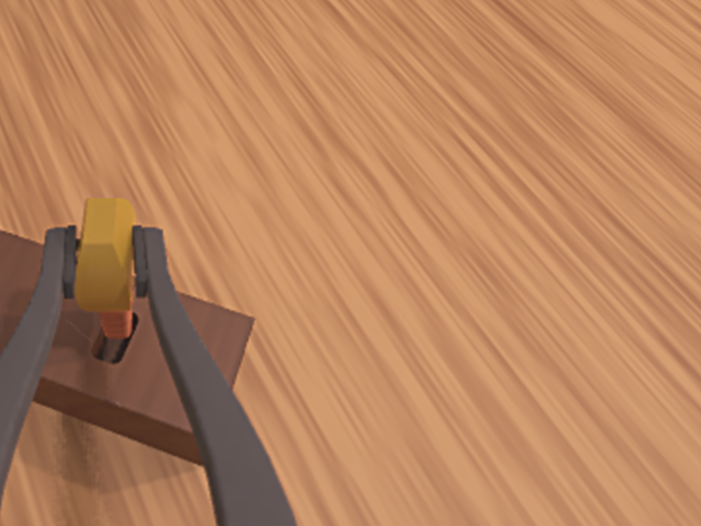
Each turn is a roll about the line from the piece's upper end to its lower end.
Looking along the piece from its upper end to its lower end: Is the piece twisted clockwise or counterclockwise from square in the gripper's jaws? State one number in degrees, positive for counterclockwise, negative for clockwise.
-5
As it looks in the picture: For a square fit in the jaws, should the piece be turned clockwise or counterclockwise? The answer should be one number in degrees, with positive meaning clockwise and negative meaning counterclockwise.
-5
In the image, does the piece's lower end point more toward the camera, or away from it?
Away
